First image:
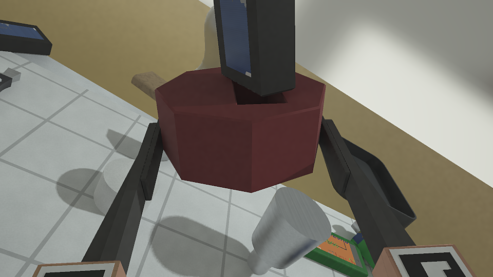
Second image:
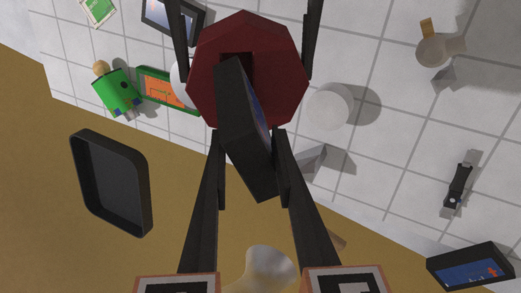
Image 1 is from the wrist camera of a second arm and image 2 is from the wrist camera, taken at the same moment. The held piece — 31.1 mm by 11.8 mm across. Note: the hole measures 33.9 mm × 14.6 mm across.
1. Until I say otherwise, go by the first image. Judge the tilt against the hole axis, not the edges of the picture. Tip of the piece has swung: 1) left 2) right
2
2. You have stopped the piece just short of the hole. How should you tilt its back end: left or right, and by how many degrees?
Right, 4°
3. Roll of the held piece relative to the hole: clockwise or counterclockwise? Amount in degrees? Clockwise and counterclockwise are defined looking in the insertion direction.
Counterclockwise, 21°
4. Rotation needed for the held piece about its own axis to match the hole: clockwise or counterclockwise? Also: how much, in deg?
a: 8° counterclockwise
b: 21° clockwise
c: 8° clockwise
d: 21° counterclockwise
b
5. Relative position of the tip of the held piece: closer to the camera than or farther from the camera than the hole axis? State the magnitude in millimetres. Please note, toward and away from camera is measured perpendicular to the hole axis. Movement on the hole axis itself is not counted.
0 mm
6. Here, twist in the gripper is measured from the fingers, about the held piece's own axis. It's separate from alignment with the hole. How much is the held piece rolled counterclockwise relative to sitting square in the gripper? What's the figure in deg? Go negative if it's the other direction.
24
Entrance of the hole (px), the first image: (255, 85)
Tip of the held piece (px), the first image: (254, 82)
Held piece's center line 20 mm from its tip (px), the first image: (250, 20)
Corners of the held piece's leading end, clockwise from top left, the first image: (224, 76), (249, 71), (291, 90), (262, 97)
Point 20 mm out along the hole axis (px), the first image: (256, 24)
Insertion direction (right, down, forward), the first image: [0.00, 0.89, 0.46]
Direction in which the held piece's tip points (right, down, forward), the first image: [0.07, 0.89, 0.44]
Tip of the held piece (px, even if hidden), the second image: (238, 88)
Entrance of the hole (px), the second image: (238, 88)
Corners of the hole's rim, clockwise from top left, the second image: (219, 53), (253, 52), (255, 118), (225, 119)
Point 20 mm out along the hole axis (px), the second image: (239, 109)
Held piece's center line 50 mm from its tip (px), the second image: (253, 155)
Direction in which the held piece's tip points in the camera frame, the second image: [-0.16, -0.60, 0.79]
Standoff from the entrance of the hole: 1 mm
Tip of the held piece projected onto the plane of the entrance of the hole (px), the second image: (238, 87)
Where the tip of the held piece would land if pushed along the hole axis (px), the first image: (254, 85)
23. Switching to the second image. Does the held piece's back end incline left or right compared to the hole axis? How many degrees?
Right, 4°
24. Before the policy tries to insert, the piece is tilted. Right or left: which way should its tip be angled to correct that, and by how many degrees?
Right, 4 degrees
